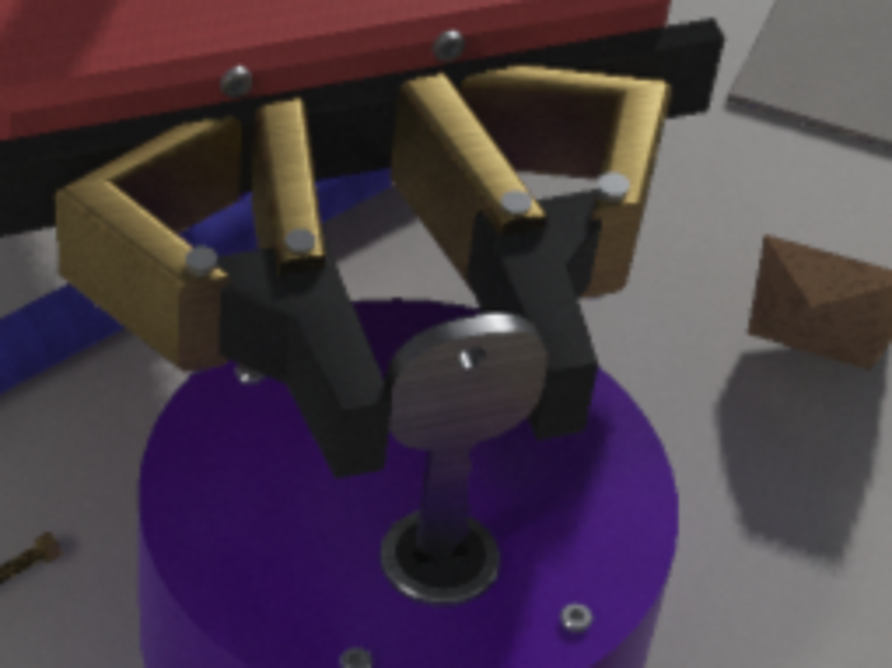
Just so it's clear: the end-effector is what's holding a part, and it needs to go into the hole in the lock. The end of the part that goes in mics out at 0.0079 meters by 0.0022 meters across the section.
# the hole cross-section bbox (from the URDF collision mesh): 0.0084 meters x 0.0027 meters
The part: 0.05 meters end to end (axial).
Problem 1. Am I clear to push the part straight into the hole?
Yes. It's lined up and straight, so push it straight in.
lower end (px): (440, 553)
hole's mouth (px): (440, 553)
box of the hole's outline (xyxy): [411, 541, 469, 564]
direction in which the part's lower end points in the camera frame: [0.02, 0.58, 0.82]
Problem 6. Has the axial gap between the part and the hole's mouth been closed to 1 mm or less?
yes
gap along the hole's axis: 0.2 mm
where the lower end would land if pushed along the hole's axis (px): (440, 553)
